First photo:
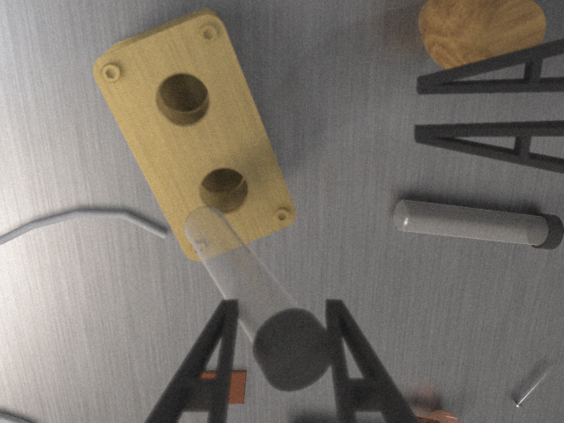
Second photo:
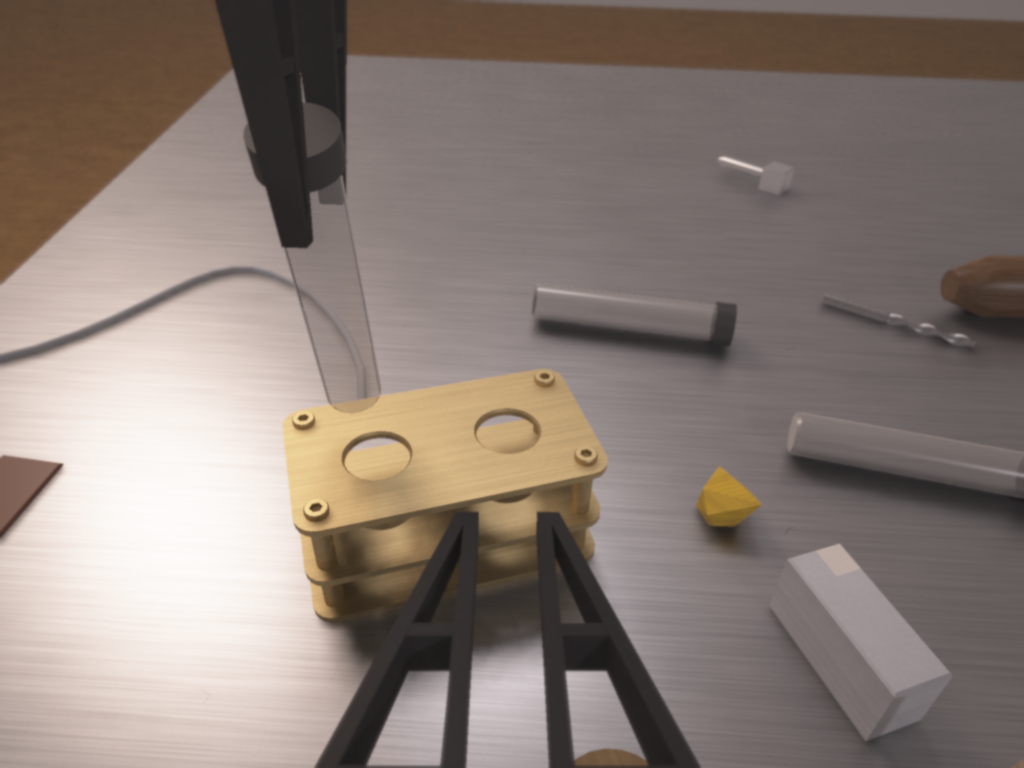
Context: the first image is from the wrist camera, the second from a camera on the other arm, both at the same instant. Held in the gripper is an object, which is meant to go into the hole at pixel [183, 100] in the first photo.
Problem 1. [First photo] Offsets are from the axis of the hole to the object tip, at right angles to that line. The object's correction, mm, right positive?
-5.8 mm
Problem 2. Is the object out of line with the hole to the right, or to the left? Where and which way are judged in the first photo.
right
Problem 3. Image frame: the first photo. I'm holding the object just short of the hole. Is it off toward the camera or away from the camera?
It's off away from the camera.
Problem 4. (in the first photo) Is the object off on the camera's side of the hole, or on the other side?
the other side
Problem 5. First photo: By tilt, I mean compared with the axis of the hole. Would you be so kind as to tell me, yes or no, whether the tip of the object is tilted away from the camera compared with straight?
Yes
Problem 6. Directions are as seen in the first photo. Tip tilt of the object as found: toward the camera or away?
As found, the tip is tilted 2° away from the camera.
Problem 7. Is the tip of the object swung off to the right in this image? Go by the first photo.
No.
